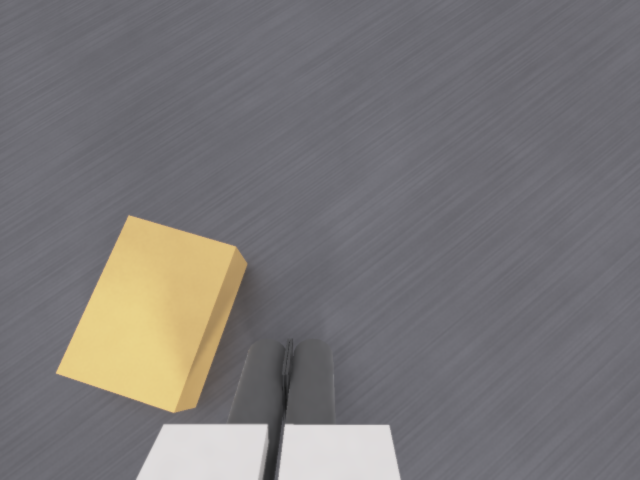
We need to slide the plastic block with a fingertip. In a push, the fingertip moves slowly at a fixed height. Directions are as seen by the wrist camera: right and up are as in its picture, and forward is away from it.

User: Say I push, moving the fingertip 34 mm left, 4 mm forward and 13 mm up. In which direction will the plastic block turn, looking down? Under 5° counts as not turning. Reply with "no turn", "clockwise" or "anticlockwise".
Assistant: no turn
